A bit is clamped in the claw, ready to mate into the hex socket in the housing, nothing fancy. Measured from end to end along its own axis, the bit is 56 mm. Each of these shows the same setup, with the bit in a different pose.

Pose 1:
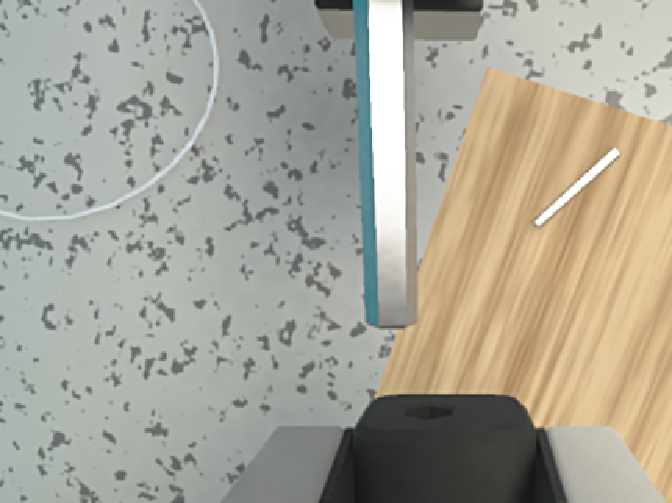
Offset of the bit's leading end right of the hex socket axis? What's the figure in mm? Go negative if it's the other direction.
-4
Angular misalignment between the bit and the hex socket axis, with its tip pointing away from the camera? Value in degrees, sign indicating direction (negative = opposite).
2
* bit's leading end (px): [392, 325]

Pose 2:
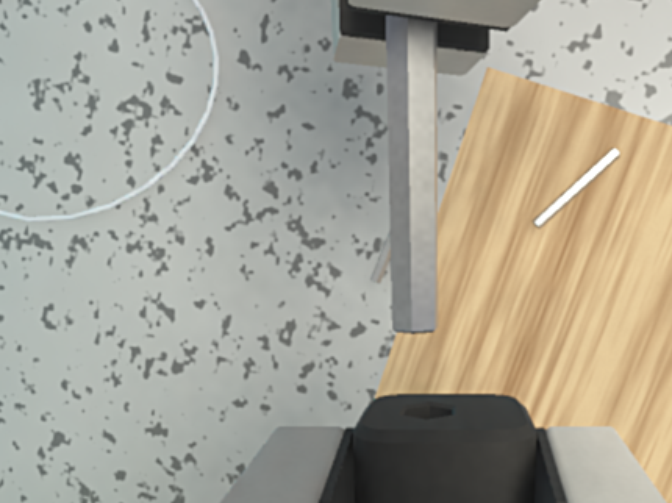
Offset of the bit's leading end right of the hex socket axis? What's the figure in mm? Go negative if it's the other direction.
-2
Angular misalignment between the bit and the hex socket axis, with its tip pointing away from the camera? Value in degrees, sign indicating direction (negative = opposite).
0
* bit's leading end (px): [415, 330]

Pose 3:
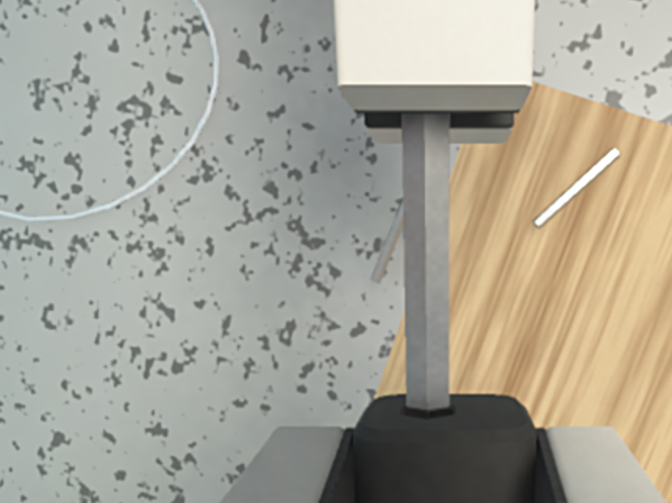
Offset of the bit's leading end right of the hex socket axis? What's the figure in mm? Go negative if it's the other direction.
0
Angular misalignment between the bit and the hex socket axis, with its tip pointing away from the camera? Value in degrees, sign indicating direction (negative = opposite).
0
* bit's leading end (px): [428, 405]

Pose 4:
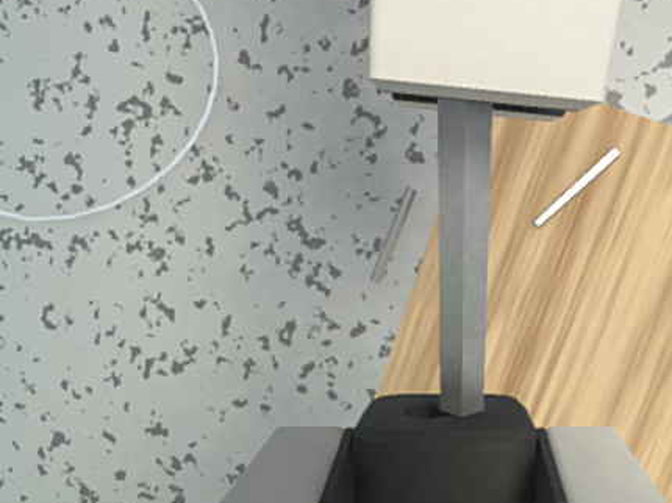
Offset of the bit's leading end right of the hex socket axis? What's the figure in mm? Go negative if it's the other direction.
4
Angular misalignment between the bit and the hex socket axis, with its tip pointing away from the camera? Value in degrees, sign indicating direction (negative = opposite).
13
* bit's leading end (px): [461, 406]

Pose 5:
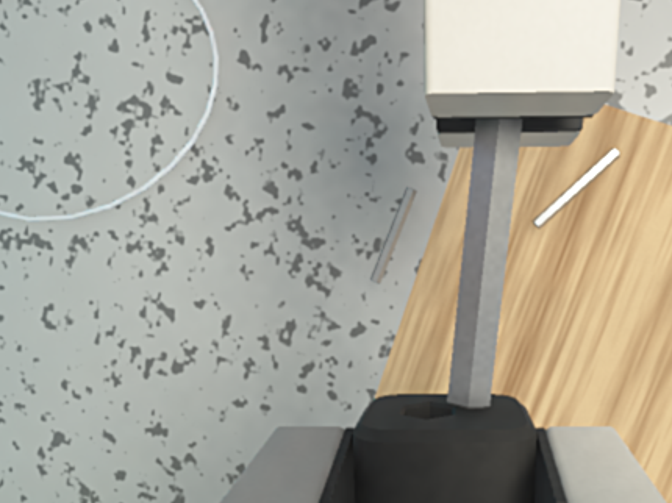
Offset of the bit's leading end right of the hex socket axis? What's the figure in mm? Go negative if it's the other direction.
5
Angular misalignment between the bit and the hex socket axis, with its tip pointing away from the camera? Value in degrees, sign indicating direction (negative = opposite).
-2
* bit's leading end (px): [468, 403]

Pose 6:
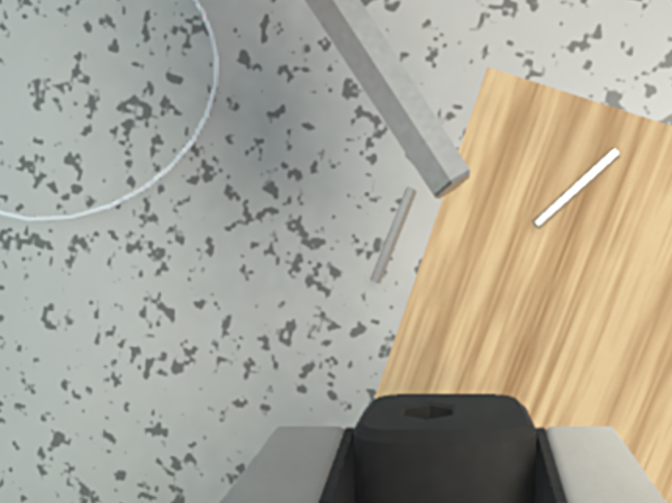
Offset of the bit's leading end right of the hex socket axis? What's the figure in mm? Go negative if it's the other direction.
3
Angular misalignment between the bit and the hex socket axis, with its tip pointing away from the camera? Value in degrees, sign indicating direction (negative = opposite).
-4
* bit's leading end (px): [453, 186]

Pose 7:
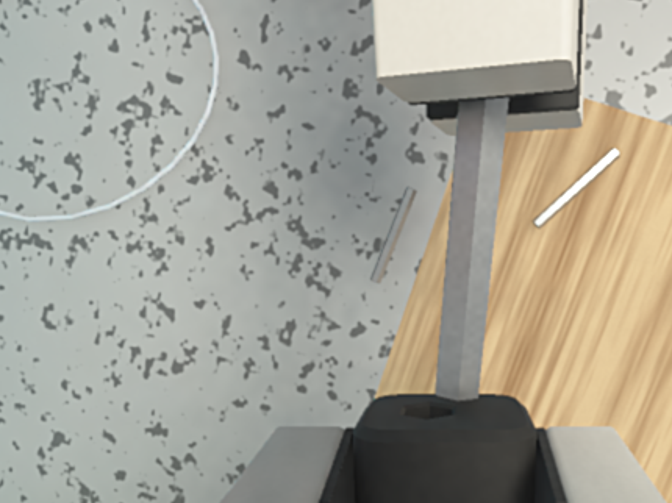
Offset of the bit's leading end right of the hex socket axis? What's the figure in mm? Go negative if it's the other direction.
4
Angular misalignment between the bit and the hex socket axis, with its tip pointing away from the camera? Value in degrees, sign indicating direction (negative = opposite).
3
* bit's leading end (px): [456, 395]

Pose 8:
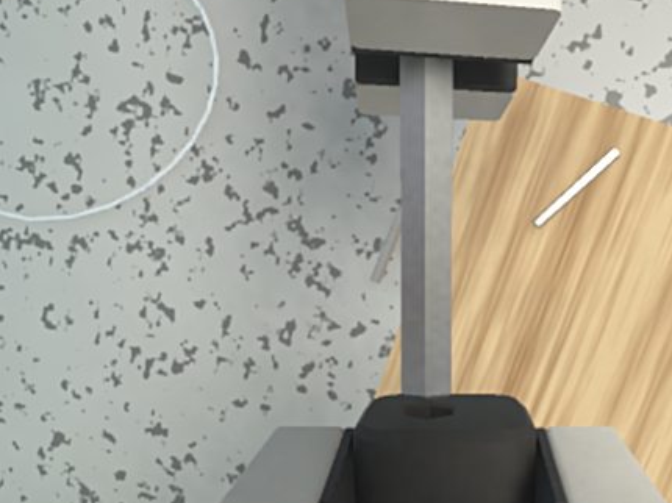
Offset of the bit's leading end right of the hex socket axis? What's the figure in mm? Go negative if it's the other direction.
0
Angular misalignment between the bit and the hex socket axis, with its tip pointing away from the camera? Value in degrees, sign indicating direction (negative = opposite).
-6
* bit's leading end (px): [427, 395]
